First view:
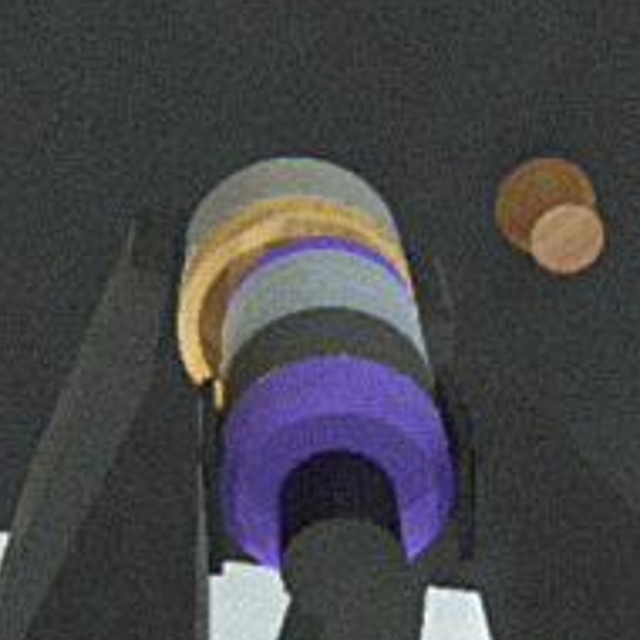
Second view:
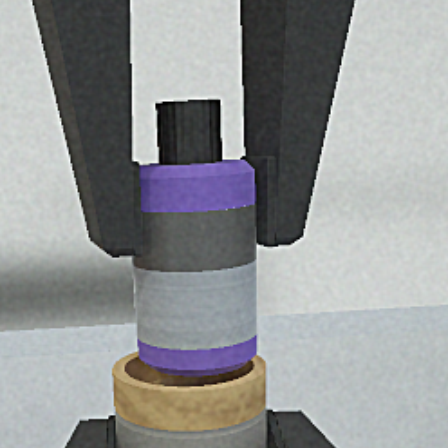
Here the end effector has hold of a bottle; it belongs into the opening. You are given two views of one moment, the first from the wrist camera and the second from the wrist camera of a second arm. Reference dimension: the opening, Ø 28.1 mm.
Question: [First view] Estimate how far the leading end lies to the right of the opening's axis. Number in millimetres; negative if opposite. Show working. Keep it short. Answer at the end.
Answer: Leading end at [318, 315], opening at [298, 328]
Gap along the axis ≈ 0.3 mm
Pushed straight in, it lands at [318, 314]
Its miss has a component of 21.2 px right
Scale that way ≈ 7.25 px/mm
Offset = 21.2 / 7.25 = 2.9 mm
Answer: 2.9
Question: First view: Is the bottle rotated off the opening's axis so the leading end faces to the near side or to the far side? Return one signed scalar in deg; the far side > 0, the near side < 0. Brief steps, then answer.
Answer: If it were straight, the bottle would be seen about 28° from end-on
It's seen about 29° from end-on
Its back end leans 29 - 28 = 1° to the far side, so its leading end points to the near side
Answer: -1
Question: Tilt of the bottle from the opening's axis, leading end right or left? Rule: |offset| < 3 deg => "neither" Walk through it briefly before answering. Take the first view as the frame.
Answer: Leading end at [318, 315]
50 mm back along its center line: [341, 545]
If it were straight, that would be at [347, 542]
The difference has a component of 6.8 px left
At about 9.65 px/mm, that's 6.8 / 9.65 = 0.7 mm
Its back end leans asin(0.7 / 50) = 1° that way, so its leading end points right
Answer: neither
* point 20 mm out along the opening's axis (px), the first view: [306, 405]
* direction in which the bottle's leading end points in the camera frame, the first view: [-0.01, -0.40, 0.92]
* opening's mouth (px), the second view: [188, 365]
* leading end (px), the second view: [198, 359]
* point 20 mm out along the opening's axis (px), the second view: [186, 273]
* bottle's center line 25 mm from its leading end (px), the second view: [193, 246]
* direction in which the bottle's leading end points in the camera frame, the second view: [0.05, 0.96, 0.27]
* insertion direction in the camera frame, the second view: [0.04, 0.96, 0.26]
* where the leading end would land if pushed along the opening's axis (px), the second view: [198, 360]
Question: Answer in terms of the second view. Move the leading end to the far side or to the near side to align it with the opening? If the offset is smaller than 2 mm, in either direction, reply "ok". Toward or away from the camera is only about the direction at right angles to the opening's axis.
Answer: near side
